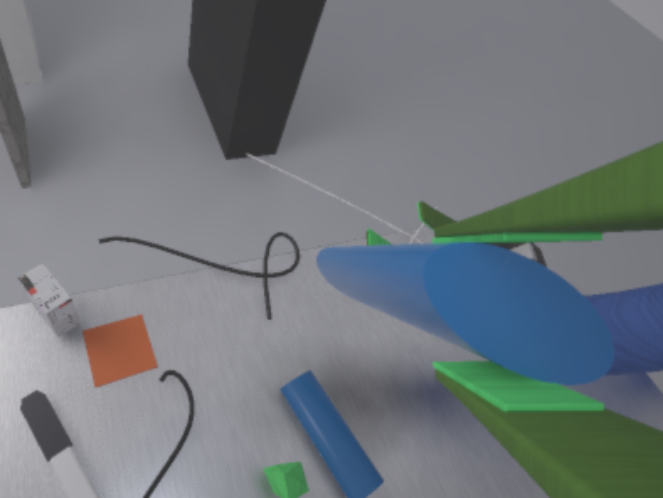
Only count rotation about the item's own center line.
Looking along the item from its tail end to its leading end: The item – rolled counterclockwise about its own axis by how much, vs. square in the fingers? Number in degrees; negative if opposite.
-31
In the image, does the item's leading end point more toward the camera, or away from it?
away
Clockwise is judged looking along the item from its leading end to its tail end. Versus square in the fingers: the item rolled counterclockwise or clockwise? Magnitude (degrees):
counterclockwise, 31°
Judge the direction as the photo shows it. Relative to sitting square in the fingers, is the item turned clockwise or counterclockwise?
clockwise
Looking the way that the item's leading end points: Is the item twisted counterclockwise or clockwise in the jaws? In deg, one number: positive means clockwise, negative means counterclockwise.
+31
